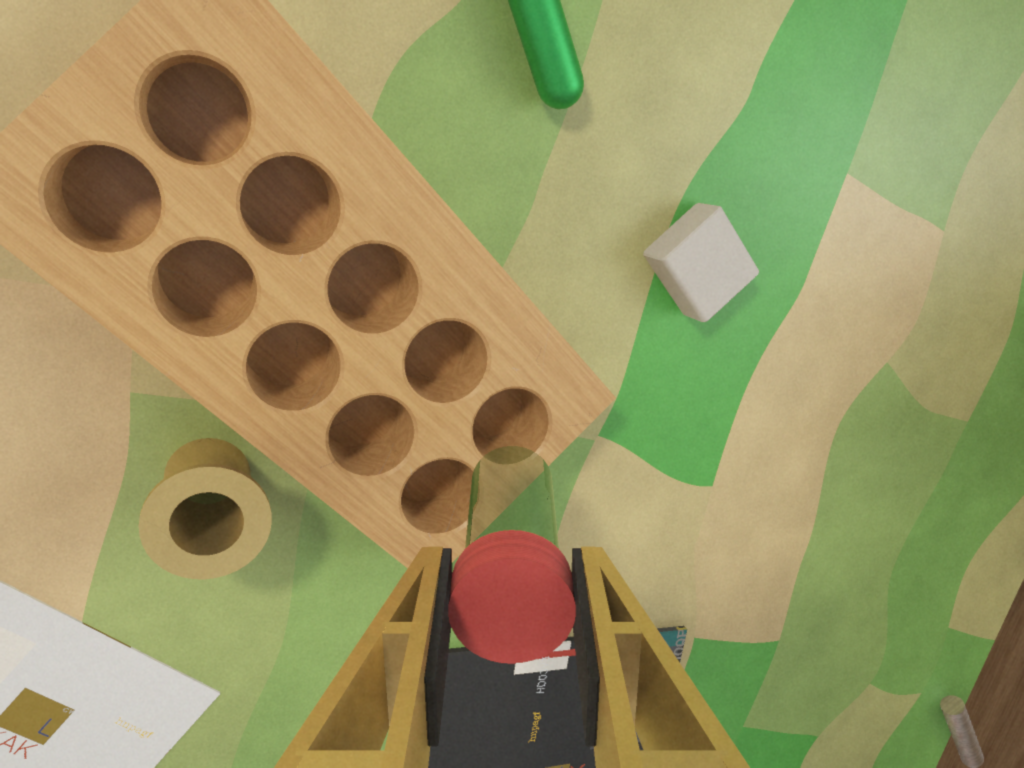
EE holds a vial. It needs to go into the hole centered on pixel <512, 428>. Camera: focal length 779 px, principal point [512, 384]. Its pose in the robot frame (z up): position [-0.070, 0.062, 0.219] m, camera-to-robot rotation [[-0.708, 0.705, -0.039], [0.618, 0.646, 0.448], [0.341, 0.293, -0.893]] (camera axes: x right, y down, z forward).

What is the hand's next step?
Tilt the vial's back end 20 deg to the right and 4 deg toward the top of the picture, pivoting on its tip. Shift the vial 0.0094 m to the right and 0.0035 m toward the top of the picture. Then slide it straight in.

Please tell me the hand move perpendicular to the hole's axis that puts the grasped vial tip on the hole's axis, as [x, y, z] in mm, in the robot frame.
[-9.3, 3.6, 0.0]

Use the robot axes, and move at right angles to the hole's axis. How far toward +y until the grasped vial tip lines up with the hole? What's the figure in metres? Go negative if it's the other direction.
+0.0036

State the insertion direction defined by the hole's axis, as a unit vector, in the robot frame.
[0.00, 0.00, -1.00]

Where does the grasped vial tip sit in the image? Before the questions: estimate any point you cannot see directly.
[511, 480]

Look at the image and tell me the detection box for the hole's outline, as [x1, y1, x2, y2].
[473, 389, 549, 465]

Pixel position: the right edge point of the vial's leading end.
[548, 480]

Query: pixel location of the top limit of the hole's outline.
[512, 389]

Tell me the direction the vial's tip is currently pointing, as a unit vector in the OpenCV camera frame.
[0.00, -0.37, 0.93]

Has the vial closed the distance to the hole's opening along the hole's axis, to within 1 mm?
No

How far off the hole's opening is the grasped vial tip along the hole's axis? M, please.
0.0257 m

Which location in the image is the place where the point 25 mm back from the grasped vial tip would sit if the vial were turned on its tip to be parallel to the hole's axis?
[549, 525]

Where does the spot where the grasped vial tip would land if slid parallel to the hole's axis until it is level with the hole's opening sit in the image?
[481, 443]

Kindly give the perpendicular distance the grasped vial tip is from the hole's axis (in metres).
0.0100
